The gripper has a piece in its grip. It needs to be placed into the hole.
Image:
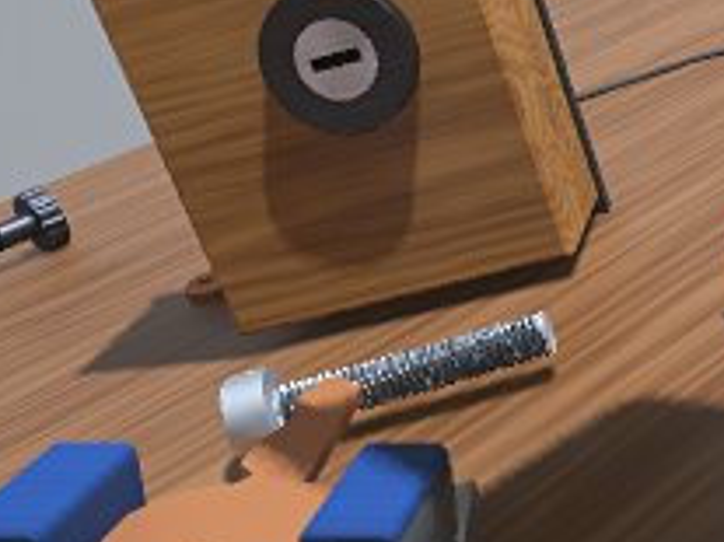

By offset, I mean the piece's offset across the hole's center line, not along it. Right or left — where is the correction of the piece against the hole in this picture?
Left
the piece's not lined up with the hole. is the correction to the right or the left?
to the left
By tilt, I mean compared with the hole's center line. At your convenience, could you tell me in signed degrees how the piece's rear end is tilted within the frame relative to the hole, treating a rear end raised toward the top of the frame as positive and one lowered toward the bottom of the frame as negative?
+5°
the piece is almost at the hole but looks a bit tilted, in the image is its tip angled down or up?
its tip is angled down.
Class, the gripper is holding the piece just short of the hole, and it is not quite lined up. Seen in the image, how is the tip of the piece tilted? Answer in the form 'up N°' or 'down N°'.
down 5°
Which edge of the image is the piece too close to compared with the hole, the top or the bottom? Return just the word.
bottom
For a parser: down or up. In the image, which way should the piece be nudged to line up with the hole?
up
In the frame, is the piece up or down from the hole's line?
It's down from the line in the frame.
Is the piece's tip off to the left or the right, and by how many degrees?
The left, 5°
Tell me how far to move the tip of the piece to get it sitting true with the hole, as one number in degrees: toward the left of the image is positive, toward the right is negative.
-5°
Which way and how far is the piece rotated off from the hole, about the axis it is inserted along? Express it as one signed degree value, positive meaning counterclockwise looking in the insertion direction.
-14°
